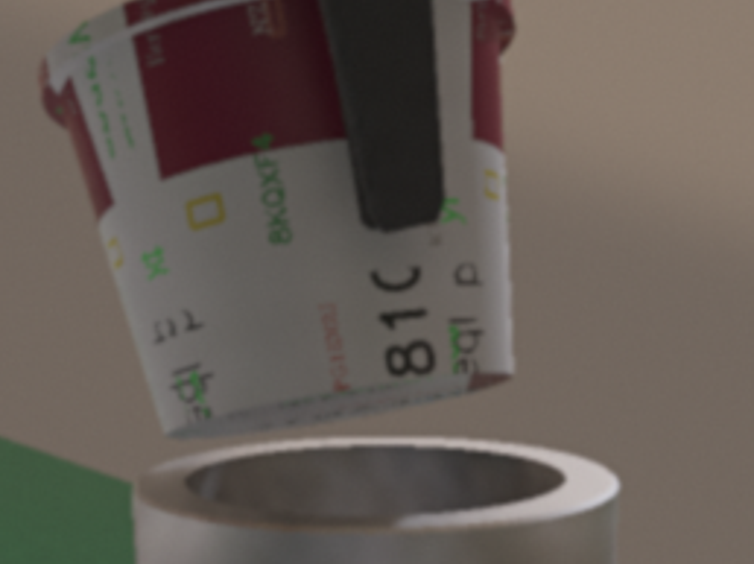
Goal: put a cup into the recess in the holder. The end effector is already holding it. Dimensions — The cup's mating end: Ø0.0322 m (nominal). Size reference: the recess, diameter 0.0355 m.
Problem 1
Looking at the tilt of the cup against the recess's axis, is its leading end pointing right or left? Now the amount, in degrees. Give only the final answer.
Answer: Right, 9 degrees
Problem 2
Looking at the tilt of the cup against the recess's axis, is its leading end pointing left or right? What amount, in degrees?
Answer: Right, 9 degrees
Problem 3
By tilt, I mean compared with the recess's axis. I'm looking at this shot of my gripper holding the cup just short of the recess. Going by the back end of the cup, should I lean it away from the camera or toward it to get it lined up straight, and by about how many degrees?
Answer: Toward the camera, 13°
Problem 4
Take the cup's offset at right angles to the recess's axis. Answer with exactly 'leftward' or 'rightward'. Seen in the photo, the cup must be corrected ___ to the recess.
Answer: rightward
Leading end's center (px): [339, 407]
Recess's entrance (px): [375, 476]
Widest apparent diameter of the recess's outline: 382 px
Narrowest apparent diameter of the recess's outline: 72 px
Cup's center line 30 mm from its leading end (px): [282, 81]
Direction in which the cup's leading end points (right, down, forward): [0.17, 0.98, 0.04]
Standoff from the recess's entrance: 6.6 mm
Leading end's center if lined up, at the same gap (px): [375, 406]
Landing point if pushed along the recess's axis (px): [340, 477]
